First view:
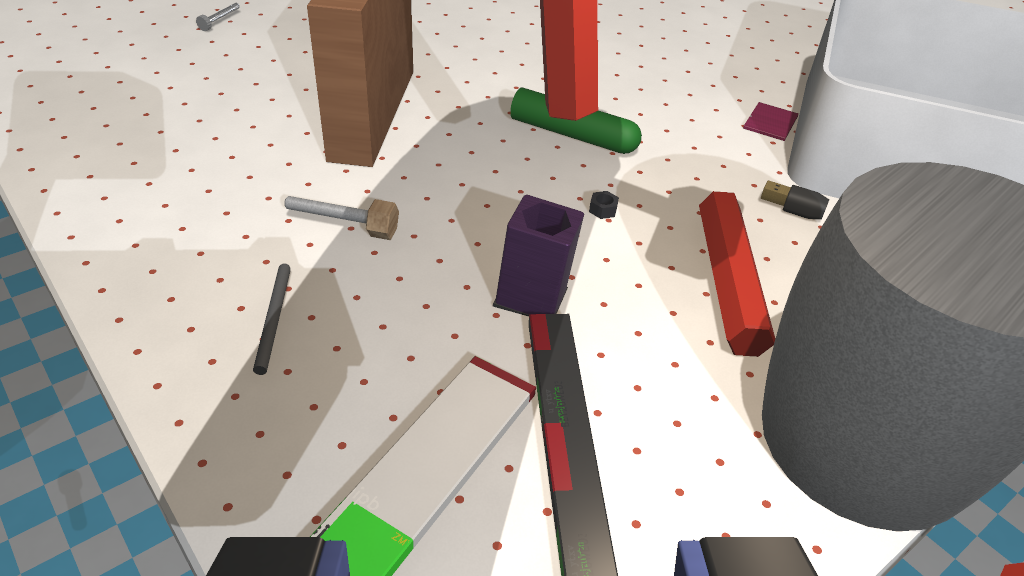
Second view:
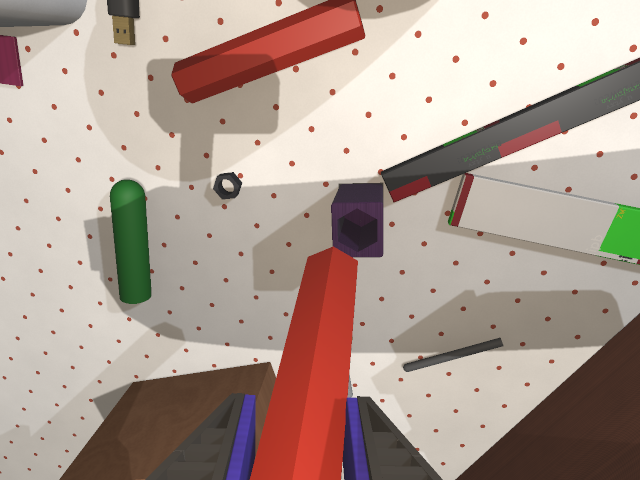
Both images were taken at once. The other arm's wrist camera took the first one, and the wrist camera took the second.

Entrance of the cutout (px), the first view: [546, 218]
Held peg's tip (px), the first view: [571, 108]
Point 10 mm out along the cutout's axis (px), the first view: [550, 198]
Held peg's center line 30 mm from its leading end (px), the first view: [568, 27]
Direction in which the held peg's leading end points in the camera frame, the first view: [0.08, 0.76, 0.64]
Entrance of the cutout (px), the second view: [357, 230]
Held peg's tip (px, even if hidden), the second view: [332, 269]
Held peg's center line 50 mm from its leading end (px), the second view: [314, 380]
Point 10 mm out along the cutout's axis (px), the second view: [356, 237]
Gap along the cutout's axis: 46.0 mm
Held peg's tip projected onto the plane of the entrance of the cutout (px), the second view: [343, 230]
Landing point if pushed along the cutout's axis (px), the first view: [551, 209]
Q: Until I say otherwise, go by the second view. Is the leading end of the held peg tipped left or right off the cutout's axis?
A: Left
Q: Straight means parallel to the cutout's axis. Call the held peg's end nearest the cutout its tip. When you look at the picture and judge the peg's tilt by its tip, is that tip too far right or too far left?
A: The tip is too far left.
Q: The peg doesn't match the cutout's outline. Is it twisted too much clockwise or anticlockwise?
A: clockwise
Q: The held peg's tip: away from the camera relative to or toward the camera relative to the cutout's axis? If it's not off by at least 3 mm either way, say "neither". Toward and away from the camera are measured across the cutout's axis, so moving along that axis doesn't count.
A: neither
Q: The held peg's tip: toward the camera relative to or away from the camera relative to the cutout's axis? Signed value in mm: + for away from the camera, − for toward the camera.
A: 1.6
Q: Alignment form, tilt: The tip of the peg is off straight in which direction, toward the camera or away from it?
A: The tip is off straight by 11.9° toward the camera.
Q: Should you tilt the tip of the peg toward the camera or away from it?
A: away
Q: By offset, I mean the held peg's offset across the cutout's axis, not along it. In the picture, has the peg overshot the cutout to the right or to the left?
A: It has overshot to the left.
